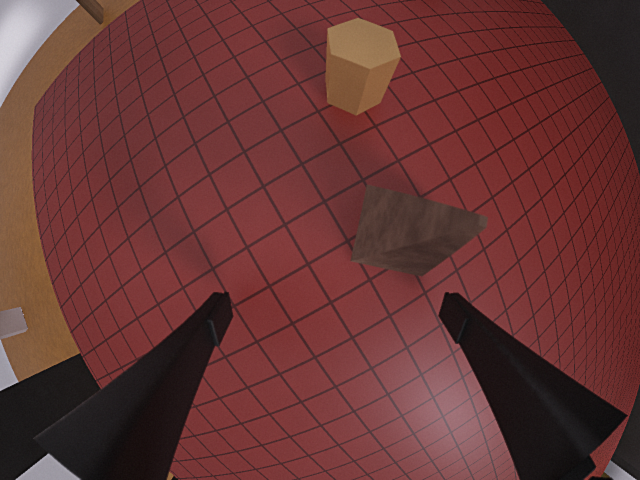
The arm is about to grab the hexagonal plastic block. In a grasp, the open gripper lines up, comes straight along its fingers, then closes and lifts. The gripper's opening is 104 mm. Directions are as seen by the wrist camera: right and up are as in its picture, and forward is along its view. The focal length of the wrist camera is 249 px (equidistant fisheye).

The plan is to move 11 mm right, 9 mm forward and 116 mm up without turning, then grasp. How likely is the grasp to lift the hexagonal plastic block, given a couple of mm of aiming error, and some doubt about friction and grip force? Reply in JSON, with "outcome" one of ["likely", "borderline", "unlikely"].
{"outcome": "likely"}

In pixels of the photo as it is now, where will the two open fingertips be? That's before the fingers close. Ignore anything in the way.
(263, 90) and (439, 101)

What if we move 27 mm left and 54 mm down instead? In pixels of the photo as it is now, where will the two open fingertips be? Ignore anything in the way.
(197, 389) and (383, 399)

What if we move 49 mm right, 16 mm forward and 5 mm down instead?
(330, 308) and (492, 299)
